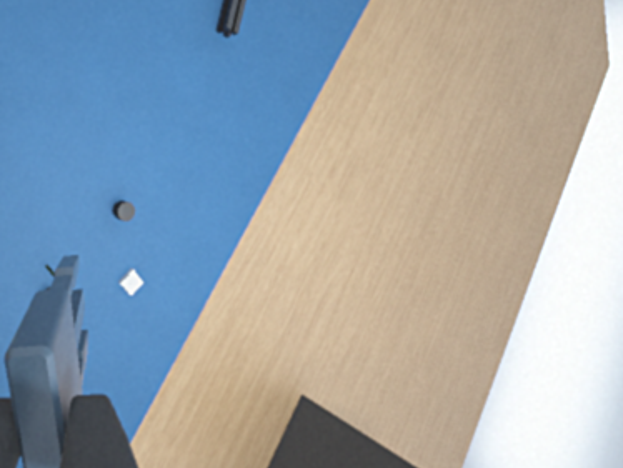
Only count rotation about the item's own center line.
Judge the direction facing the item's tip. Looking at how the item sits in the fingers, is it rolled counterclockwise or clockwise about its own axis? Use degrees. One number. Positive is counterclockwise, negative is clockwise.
-4.0
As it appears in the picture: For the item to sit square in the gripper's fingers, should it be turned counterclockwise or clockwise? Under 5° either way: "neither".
neither
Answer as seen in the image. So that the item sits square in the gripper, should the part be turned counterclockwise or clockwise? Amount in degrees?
clockwise, 4.0°
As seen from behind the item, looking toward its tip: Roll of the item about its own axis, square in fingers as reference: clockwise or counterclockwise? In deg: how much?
counterclockwise, 4.0°
